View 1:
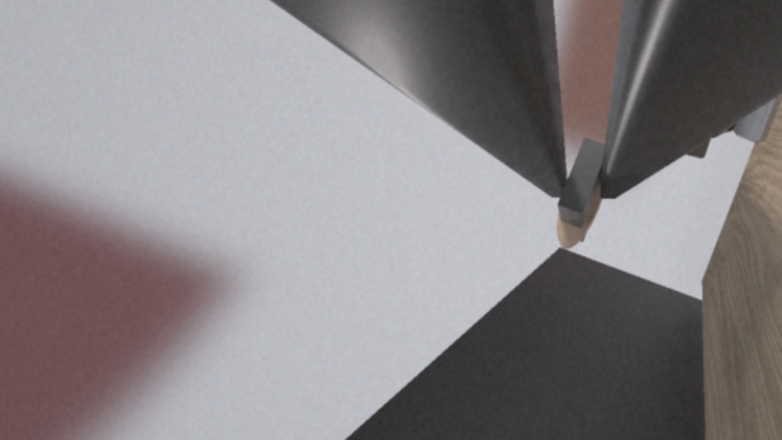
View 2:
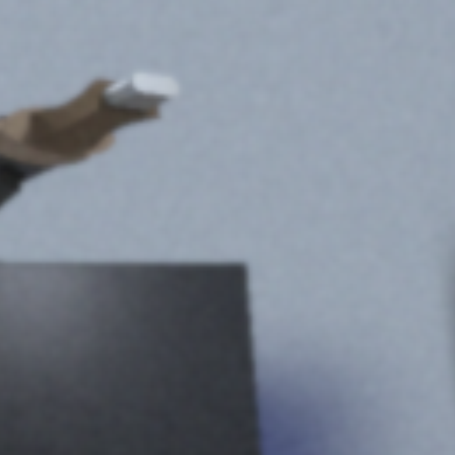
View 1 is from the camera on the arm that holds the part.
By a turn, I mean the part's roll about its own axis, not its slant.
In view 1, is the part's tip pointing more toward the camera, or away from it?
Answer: Away

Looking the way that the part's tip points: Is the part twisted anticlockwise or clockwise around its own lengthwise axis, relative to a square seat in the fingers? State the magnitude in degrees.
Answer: Clockwise, 20°
